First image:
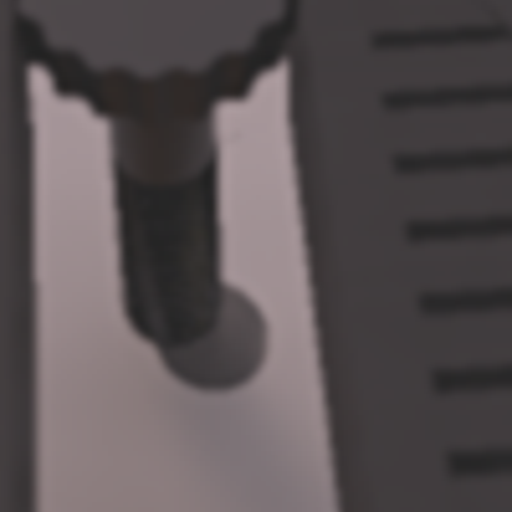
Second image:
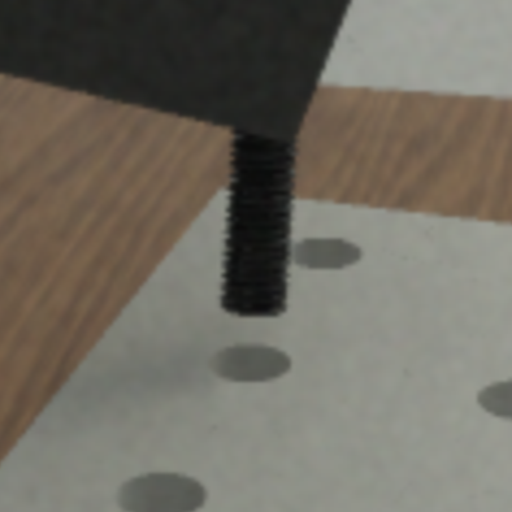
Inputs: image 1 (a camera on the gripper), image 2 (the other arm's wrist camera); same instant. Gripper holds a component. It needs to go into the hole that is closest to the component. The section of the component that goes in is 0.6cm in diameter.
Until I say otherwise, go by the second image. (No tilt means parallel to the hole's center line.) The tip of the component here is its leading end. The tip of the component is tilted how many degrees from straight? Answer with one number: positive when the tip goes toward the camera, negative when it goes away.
+10°
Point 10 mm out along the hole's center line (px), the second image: (250, 253)
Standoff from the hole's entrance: 3.6 mm
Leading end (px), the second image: (253, 308)
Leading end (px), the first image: (172, 304)
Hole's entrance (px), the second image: (249, 363)
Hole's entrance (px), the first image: (211, 335)
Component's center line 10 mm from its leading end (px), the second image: (260, 193)
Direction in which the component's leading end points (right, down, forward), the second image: [-0.07, 1.00, 0.07]
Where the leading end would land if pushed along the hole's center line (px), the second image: (252, 347)
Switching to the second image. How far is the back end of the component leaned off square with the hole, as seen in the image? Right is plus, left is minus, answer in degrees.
3°
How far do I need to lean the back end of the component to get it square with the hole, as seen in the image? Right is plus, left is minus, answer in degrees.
-3°
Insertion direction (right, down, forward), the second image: [-0.02, 0.97, 0.25]
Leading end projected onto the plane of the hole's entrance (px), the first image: (163, 330)
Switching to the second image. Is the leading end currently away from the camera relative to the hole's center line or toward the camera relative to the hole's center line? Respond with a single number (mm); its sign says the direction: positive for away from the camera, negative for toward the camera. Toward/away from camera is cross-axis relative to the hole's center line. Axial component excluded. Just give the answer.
+2.9
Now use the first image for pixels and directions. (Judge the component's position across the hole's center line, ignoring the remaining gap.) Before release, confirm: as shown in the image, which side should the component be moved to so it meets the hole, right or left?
Right
